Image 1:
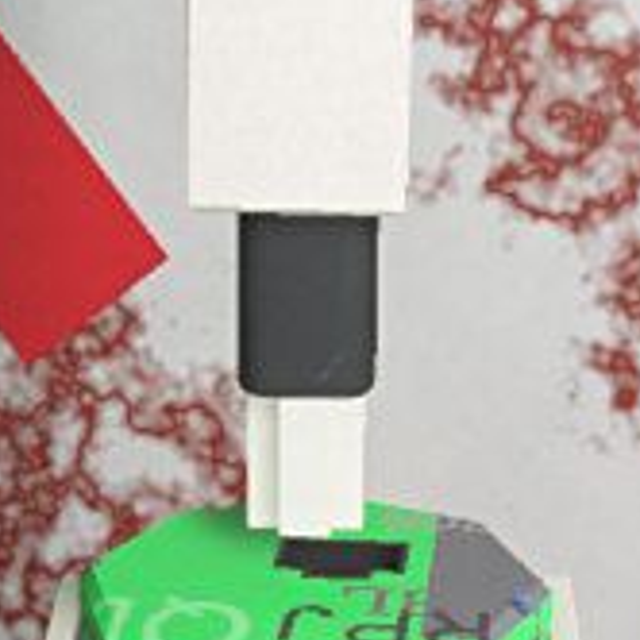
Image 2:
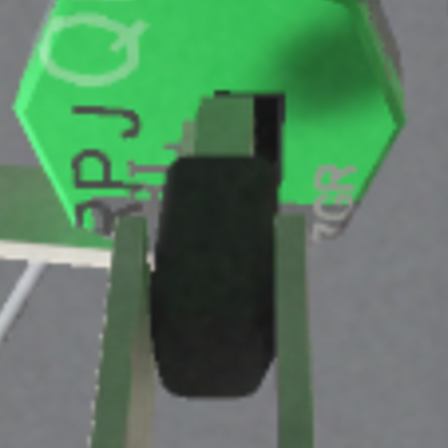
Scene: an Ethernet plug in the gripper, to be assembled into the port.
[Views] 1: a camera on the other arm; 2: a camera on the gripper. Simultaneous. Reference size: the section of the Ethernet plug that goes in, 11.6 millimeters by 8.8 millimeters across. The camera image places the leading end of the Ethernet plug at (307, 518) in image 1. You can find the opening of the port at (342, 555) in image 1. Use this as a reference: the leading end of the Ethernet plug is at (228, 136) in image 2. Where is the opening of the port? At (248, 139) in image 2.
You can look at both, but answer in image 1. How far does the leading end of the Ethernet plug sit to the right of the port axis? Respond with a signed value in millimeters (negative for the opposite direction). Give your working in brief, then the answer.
Leading end at (307, 518), port at (342, 555)
Gap along the axis ≈ 5.0 mm
Pushed straight in, it lands at (308, 562)
Its miss has a component of 34.2 px to the left
Scale that way ≈ 9.44 px/mm
Offset = 34.2 / 9.44 = 3.6 mm
Answer: -3.6
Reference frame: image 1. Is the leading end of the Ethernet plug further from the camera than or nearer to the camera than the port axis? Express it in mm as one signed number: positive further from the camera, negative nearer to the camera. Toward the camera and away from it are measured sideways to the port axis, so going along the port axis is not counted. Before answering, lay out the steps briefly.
Image 1: leading end at (307, 518), port at (342, 555)
Image 2: leading end at (228, 136), port at (248, 139)
Let g be the gap along the axis, d the offset away from image 1's camera, and s the offset to the right in image 1
s ≈ -3.6 mm
In image 1 it looks 3.9 mm out along the axis: 0.93 g + 0.37 d = 3.9
In image 2 it looks -2.5 mm across the axis (right is positive): 0.99 d + 0.14 s = -2.5
Solving: g = 5.0 mm, d = -2.0 mm
Answer: -2.0
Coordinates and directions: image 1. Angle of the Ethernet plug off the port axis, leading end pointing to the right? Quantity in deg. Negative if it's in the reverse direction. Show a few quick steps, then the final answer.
Leading end at (307, 518)
30 mm back along its center line: (309, 236)
If it were straight, that would be at (306, 236)
The difference has a component of 2.9 px to the right
At about 10.03 px/mm, that's 2.9 / 10.03 = 0.3 mm
Its back end leans asin(0.3 / 30) = 1° that way, so its leading end points to the left
Answer: -1
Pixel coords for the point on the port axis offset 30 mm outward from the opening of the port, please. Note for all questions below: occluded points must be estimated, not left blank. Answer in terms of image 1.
(342, 280)
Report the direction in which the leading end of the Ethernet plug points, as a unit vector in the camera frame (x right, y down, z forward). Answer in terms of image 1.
[-0.02, 0.95, 0.30]
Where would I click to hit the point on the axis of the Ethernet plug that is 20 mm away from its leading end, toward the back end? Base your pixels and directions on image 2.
(221, 224)
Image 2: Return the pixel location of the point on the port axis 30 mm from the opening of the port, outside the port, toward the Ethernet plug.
(240, 272)
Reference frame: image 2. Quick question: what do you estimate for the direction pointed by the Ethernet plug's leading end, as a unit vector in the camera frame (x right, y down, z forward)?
[0.00, -0.47, 0.88]
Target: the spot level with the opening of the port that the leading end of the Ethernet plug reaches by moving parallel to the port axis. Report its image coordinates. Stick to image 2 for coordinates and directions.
(230, 116)
